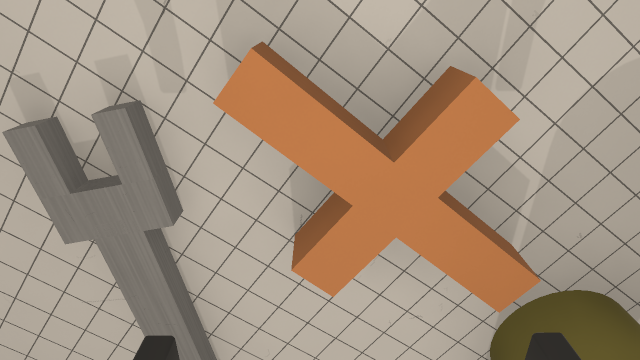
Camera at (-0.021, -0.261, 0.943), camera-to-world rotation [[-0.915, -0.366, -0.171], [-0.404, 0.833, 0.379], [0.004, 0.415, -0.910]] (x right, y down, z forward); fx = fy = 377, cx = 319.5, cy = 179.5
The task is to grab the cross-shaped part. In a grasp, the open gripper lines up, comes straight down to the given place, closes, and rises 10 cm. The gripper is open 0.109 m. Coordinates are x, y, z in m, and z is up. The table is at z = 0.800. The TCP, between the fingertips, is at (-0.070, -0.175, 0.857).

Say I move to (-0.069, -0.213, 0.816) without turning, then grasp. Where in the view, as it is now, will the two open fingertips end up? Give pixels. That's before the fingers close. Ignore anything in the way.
(239, 193) and (531, 191)

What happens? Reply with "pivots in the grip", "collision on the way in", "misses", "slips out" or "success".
success
